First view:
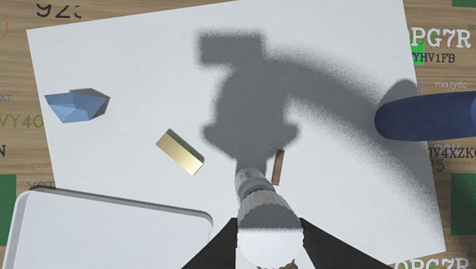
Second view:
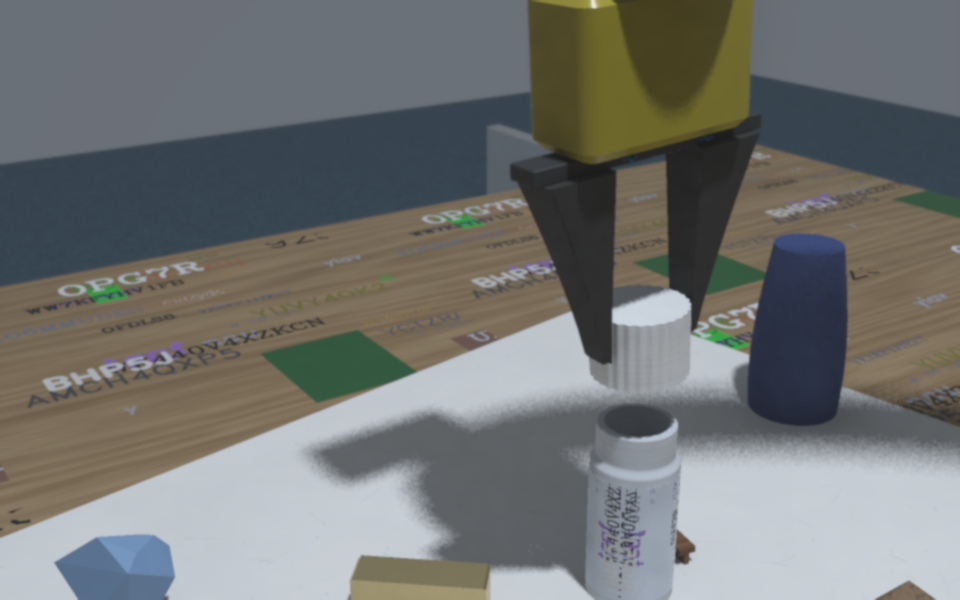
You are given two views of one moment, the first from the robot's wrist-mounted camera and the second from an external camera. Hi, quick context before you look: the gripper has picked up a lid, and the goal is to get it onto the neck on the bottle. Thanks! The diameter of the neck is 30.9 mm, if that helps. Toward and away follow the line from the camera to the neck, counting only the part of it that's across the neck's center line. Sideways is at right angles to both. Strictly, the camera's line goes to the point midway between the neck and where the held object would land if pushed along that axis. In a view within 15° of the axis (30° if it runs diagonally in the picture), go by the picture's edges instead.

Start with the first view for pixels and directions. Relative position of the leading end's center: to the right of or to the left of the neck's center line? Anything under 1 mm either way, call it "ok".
Left

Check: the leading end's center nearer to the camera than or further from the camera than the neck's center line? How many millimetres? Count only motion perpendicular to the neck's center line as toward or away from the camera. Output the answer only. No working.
0.4 mm further

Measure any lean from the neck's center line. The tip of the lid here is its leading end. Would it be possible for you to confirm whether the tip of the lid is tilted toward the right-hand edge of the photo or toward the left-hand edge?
It is tilted toward the right-hand edge.
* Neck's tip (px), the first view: [260, 203]
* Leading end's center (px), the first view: [264, 216]
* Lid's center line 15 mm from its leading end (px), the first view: [267, 226]
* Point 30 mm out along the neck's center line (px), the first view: [268, 219]
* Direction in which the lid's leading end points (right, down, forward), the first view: [0.00, 0.00, 1.00]
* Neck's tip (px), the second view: [637, 420]
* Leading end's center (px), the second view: [639, 369]
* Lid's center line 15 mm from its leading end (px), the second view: [639, 333]
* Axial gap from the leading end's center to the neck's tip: 22.4 mm
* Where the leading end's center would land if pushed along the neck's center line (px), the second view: [636, 422]
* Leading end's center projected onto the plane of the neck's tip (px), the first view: [258, 205]
